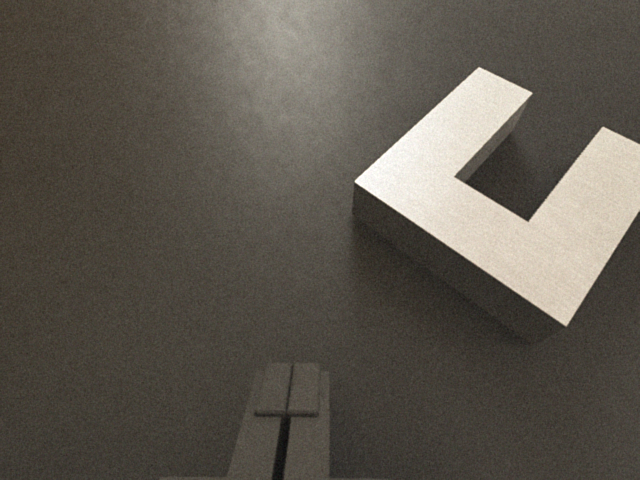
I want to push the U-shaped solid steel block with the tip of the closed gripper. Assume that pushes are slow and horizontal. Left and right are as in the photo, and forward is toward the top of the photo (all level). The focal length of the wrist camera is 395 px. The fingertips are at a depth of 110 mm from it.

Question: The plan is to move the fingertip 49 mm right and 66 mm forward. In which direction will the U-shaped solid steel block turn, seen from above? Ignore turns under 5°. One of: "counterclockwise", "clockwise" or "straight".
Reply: clockwise

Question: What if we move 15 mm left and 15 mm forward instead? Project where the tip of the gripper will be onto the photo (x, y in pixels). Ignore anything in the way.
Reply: [245, 334]
